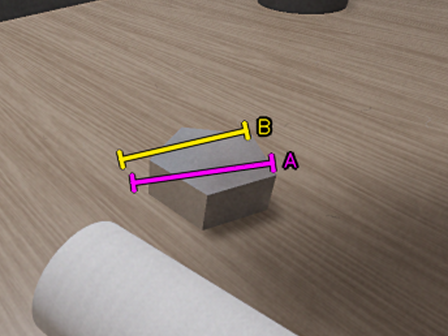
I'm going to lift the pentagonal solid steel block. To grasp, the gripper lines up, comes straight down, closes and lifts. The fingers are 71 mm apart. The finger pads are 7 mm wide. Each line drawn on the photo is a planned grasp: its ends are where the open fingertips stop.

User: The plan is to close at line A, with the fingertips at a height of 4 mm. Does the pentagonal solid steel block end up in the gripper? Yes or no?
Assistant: Yes
